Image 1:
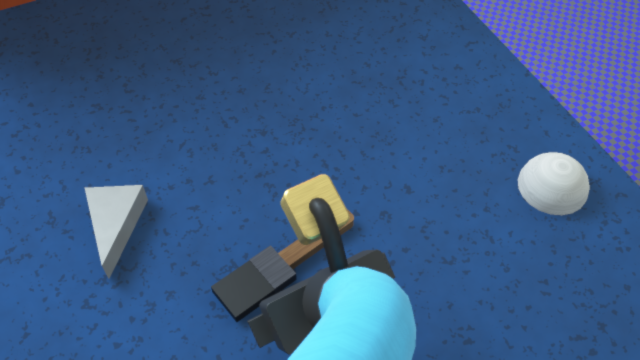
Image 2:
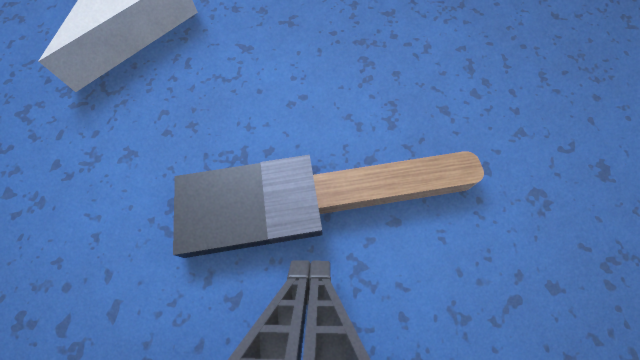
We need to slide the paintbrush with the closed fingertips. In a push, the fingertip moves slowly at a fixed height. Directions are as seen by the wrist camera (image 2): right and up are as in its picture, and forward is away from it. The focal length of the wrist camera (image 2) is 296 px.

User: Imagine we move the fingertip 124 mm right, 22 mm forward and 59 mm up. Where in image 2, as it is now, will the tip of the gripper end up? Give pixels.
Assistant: (541, 151)

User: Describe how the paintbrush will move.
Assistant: It slides along with almost no turn.
